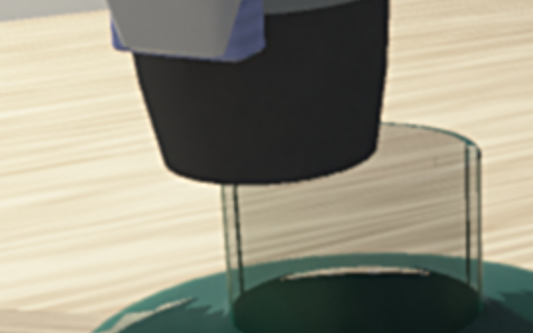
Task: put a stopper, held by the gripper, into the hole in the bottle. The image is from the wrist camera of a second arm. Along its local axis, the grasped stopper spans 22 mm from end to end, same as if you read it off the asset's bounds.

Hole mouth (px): (350, 152)
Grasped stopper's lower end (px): (271, 151)
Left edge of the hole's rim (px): (230, 157)
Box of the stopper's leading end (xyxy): [163, 121, 377, 186]
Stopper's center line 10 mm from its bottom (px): (264, 78)
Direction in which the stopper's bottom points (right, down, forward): [0.04, 0.91, 0.41]
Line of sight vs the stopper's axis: 73 degrees
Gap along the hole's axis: 2.9 mm
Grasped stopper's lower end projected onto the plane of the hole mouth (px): (272, 172)

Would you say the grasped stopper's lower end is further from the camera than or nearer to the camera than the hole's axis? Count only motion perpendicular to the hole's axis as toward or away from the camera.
Nearer

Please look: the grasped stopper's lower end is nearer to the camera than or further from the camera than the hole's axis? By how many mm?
9.0 mm nearer

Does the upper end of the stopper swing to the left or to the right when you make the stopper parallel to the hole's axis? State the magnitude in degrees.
1 degree right

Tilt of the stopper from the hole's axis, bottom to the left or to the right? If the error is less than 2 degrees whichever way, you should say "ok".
ok

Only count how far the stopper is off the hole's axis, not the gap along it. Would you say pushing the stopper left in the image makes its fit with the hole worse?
Yes

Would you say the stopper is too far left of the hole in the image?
Yes

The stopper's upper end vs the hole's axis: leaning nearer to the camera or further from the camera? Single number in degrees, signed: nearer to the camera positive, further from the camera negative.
3

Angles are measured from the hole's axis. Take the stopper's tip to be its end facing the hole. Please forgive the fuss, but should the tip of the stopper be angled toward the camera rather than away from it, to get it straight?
Yes
